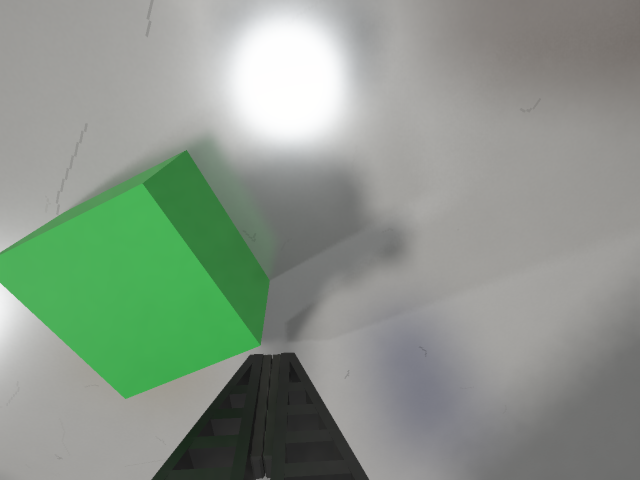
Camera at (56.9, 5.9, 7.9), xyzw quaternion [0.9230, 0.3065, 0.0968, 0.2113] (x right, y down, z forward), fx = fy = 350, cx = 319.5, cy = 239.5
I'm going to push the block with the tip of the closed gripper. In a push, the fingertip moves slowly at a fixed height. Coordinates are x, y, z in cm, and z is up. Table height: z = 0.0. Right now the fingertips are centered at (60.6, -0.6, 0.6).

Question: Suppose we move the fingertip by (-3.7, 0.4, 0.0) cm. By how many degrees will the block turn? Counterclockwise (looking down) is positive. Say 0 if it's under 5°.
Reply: -24

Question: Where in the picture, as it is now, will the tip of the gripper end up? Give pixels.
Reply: (156, 288)

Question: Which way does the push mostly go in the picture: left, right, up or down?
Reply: left

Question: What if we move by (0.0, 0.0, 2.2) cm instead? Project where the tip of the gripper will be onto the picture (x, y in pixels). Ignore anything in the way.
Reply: (266, 437)
